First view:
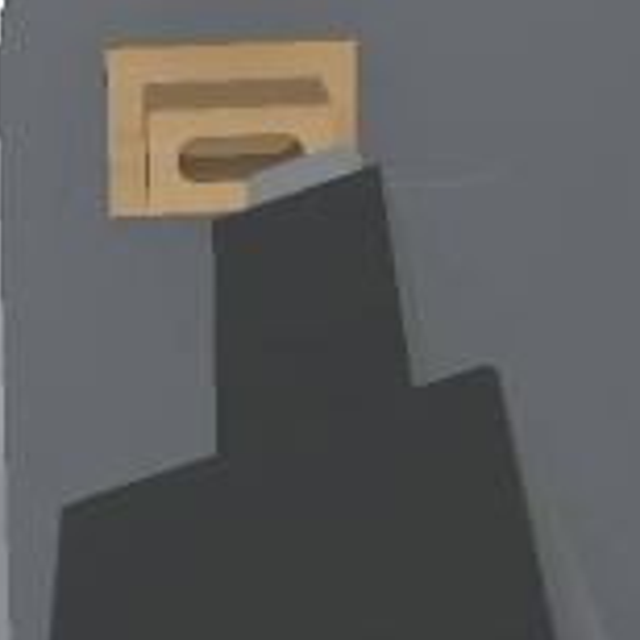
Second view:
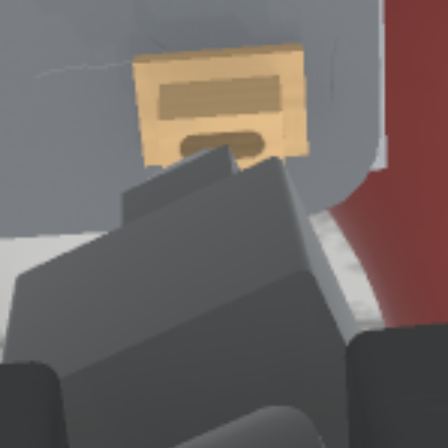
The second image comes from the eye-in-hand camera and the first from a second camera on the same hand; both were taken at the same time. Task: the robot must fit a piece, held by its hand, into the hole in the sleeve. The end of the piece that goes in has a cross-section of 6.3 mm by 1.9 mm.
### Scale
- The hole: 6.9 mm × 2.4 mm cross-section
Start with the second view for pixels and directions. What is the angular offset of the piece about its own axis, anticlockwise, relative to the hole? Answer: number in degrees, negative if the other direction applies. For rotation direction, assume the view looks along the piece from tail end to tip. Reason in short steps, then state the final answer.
Across its tip, its midline runs from (148, 187) to (219, 154)
Matched to the hole, that would run from (144, 174) to (222, 167)
So it's rolled about 20° anticlockwise
=> 20

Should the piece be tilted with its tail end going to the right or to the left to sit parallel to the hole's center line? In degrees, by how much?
Left, 2°

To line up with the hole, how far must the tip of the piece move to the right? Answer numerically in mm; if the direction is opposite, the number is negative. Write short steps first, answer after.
Tip at (183, 170), hole at (222, 147)
Gap along the axis ≈ 3.2 mm
Pushed straight in, it lands at (184, 150)
Its miss has a component of 37.4 px to the left
Scale that way ≈ 12.38 px/mm
Offset = 37.4 / 12.38 = 3.0 mm
=> 3.0

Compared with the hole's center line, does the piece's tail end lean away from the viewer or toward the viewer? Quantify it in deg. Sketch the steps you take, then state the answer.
If it were straight, the piece would be seen about 30° from end-on
It's seen about 17° from end-on
Its tail end leans 30 - 17 = 13° toward the viewer, so its tip points away from the viewer
=> Toward, 13°

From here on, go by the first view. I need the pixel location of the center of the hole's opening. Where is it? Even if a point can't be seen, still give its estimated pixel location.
(241, 159)

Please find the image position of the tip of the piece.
(304, 172)

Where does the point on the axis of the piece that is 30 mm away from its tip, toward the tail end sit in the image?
(337, 544)

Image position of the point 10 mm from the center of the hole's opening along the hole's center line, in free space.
(257, 214)

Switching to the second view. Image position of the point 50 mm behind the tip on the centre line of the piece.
(208, 441)

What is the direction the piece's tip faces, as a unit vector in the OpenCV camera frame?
[-0.03, -0.46, 0.89]

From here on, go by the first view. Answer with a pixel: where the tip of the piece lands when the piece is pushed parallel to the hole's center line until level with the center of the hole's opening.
(298, 155)

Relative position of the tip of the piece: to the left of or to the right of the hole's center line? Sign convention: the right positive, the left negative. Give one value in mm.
2.9

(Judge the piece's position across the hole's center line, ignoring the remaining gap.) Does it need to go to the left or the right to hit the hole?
left
